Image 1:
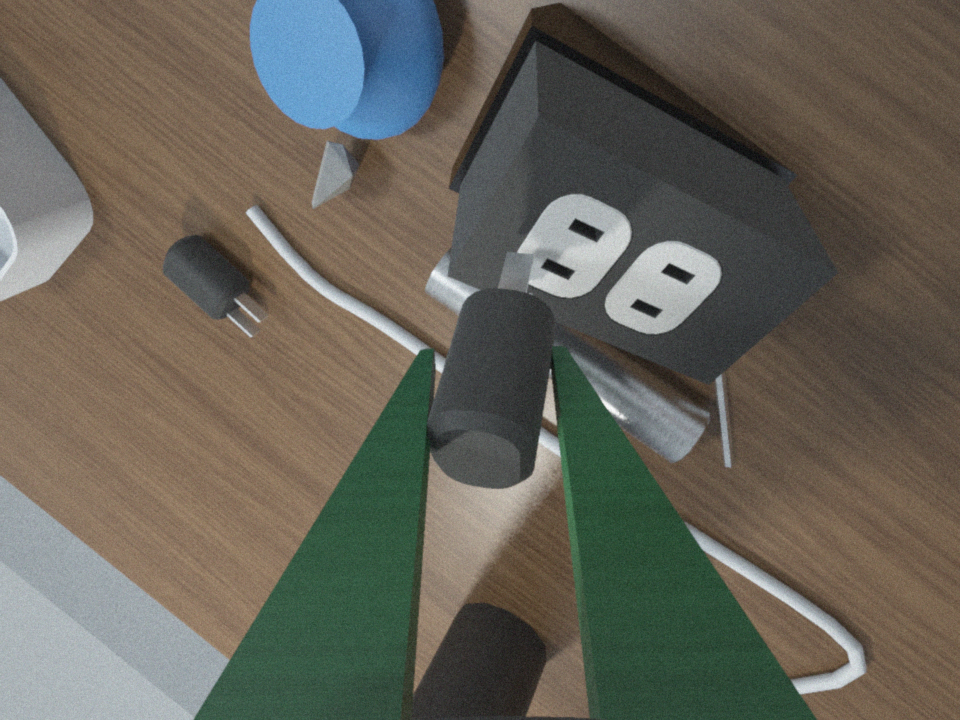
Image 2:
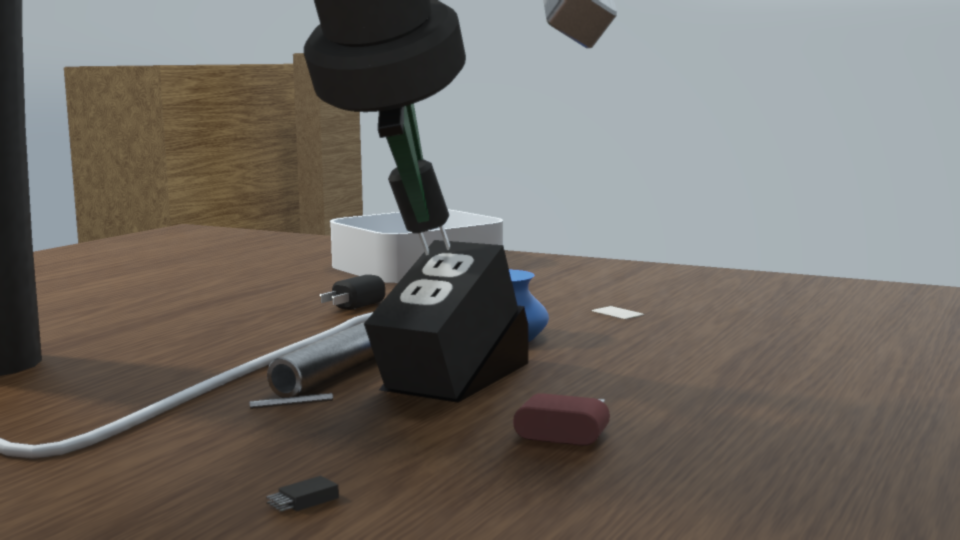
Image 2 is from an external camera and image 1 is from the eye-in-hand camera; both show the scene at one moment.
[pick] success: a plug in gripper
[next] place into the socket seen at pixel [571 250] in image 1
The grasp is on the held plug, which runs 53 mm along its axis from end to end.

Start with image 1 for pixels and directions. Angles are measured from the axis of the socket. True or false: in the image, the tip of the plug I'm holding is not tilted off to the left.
True

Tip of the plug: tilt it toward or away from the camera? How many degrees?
Away, 5°

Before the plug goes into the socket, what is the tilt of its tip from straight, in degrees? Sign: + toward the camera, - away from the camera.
+5°

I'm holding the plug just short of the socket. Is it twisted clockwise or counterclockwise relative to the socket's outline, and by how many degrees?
Counterclockwise, 28 degrees.

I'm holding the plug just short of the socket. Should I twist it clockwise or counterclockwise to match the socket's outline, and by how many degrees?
Clockwise, 28 degrees.

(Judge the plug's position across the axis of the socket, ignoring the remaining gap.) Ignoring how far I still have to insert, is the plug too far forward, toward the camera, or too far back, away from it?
It's too far back.

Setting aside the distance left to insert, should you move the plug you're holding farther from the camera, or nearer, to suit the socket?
Nearer

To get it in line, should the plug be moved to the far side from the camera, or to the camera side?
To the camera side, 3.9 mm.

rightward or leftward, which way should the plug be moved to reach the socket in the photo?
rightward

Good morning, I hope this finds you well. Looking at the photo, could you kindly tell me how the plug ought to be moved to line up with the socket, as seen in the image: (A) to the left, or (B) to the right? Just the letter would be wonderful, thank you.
B

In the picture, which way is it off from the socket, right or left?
left
